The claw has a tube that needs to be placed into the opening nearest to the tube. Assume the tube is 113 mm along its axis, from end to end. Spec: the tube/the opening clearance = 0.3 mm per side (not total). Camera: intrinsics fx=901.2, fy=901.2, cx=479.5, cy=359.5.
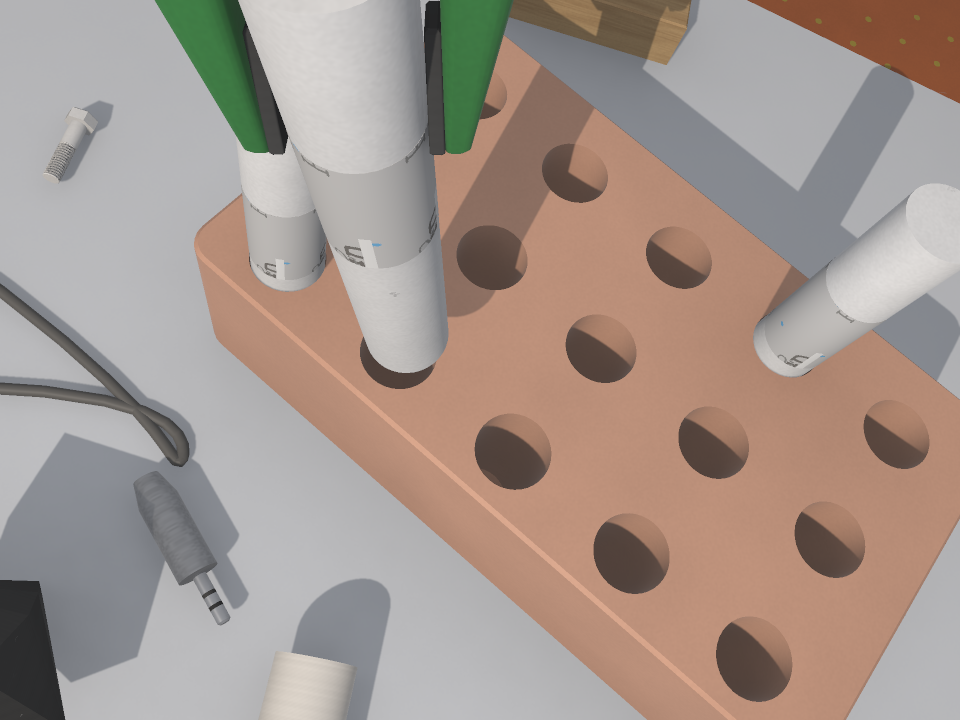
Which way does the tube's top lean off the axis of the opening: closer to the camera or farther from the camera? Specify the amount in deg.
closer, 6.4 degrees

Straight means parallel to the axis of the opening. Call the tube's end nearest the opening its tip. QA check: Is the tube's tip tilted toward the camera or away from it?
The tip is tilted 6.4° away from the camera.

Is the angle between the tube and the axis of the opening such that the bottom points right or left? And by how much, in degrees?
right, 8.9 degrees

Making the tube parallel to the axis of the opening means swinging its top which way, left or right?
right

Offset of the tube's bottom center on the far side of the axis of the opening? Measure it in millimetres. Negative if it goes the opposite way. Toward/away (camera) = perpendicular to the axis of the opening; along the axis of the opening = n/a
-4

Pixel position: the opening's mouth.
[398, 352]

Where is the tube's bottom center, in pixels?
[407, 334]

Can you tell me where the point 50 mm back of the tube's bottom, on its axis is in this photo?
[384, 232]

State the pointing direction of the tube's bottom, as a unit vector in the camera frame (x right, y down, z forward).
[-0.01, 0.29, 0.96]

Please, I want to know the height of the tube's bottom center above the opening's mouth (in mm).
20 mm

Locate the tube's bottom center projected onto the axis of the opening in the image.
[408, 317]

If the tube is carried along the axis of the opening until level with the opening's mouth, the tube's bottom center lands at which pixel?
[398, 368]
